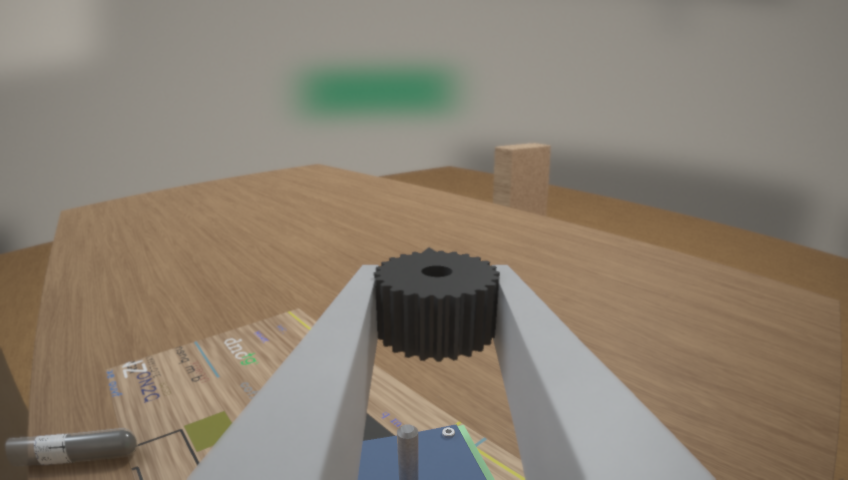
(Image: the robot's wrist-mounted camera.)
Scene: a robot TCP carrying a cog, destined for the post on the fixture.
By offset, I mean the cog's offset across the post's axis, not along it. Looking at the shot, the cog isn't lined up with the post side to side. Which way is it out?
Right
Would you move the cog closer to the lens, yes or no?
Yes
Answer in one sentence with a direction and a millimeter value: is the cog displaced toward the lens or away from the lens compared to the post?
It is displaced 5.2 mm away from the lens.
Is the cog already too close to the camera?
No
